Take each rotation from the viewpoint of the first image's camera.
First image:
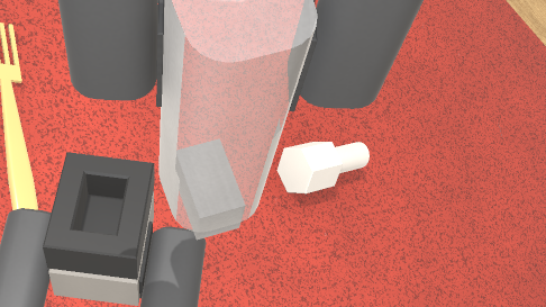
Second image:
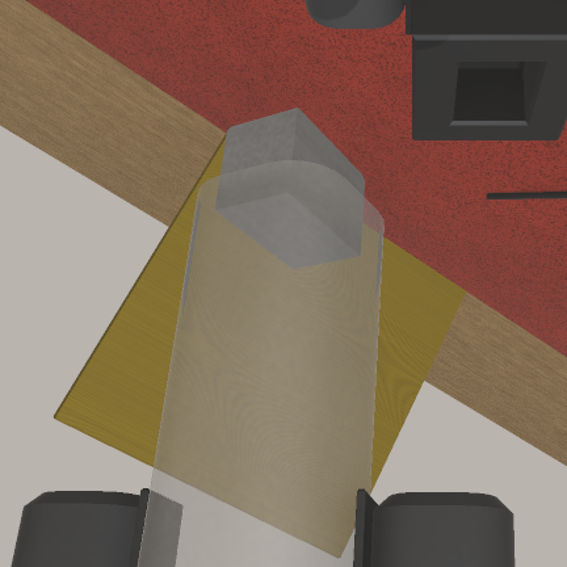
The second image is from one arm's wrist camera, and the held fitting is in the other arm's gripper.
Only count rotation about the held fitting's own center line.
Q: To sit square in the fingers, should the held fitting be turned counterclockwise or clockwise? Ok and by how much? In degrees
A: 18.9° clockwise

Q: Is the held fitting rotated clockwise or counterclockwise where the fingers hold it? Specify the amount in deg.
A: 18.9° counterclockwise
